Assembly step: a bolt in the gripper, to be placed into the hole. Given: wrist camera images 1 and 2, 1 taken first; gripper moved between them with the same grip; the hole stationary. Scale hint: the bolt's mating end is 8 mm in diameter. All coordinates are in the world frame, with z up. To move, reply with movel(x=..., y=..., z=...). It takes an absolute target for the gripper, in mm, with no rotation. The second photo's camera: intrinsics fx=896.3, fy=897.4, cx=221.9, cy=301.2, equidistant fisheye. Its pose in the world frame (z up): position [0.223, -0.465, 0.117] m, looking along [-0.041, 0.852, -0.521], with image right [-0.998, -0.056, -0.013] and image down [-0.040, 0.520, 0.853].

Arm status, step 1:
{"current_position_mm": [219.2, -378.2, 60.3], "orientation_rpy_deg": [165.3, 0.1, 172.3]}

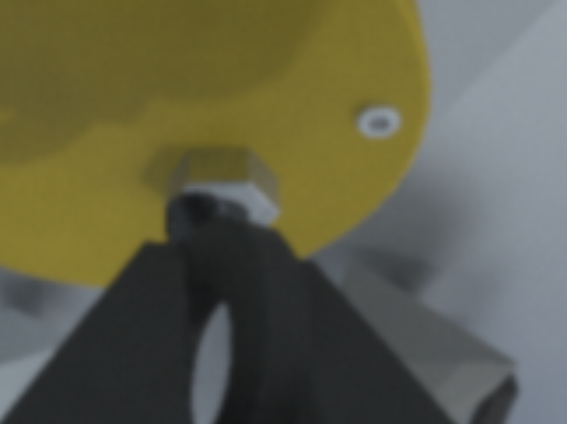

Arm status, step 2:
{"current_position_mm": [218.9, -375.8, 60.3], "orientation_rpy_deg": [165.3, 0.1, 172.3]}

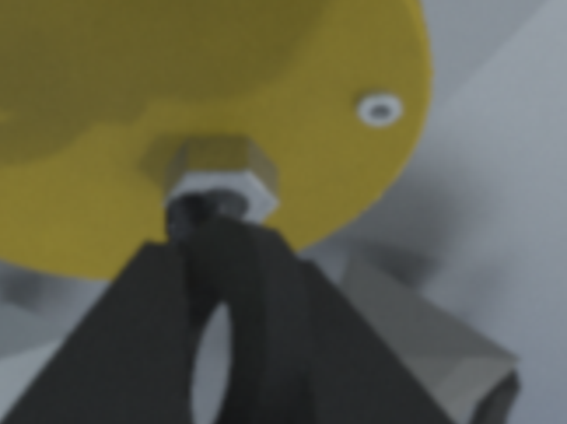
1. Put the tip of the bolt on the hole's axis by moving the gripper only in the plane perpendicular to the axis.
movel(x=215.1, y=-364.2, z=60.3)

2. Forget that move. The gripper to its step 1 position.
movel(x=219.2, y=-378.2, z=60.3)

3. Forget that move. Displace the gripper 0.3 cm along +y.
movel(x=218.9, y=-372.8, z=60.3)
